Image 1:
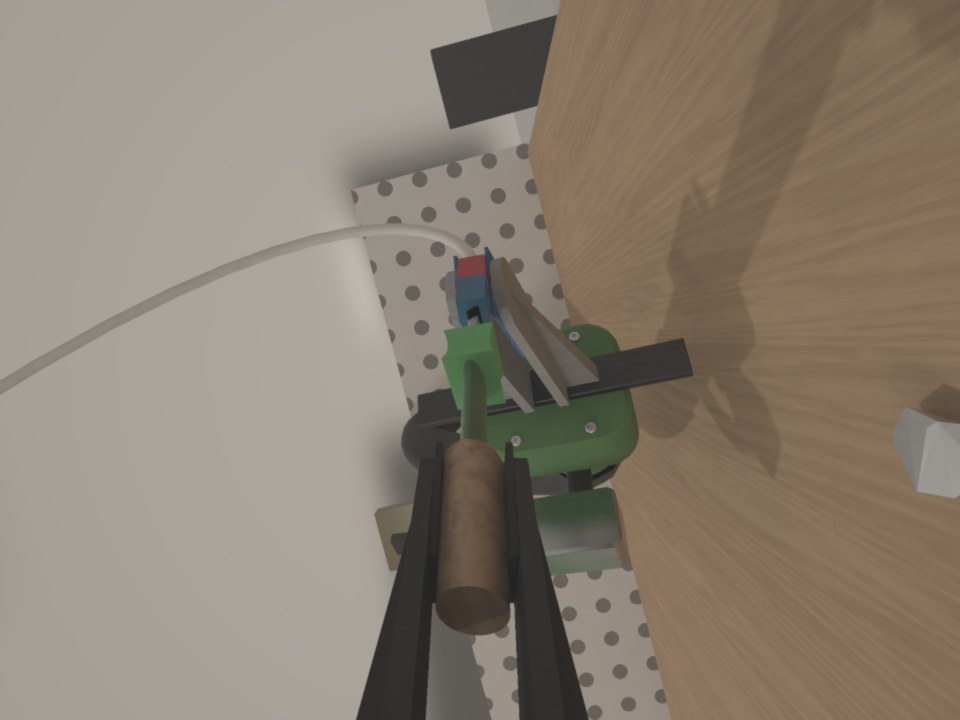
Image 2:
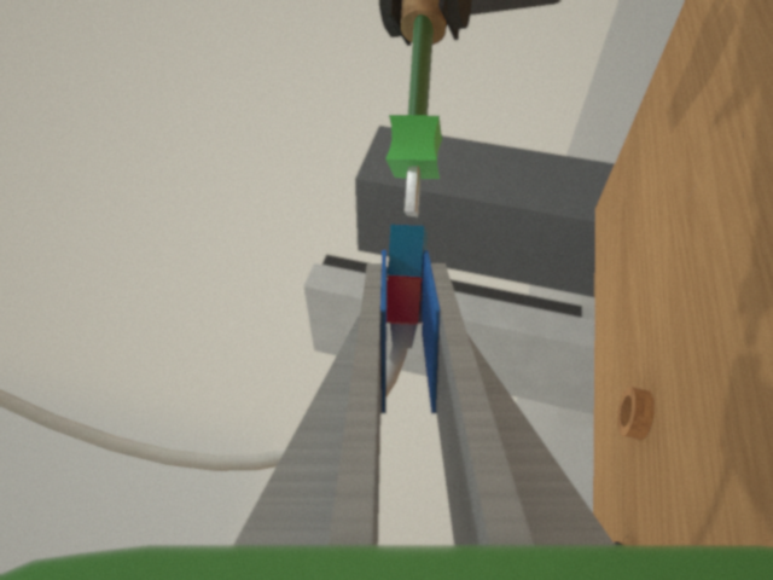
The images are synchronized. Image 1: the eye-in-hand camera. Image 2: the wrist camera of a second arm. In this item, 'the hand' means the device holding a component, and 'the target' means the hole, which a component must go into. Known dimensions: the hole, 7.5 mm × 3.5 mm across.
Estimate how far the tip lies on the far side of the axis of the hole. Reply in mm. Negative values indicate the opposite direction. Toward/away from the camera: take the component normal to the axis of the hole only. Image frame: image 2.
0

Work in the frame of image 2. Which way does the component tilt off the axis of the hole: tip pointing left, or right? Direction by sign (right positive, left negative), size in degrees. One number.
-0.1
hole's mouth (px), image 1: (474, 318)
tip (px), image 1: (475, 326)
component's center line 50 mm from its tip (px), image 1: (474, 475)
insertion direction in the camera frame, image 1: [0.00, -0.65, 0.76]
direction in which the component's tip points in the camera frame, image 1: [0.00, -0.64, 0.77]
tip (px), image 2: (411, 214)
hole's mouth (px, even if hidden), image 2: (409, 229)
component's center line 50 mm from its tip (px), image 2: (424, 21)
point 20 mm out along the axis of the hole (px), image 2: (415, 151)
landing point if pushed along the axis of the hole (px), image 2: (410, 229)
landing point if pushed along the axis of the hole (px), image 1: (475, 318)
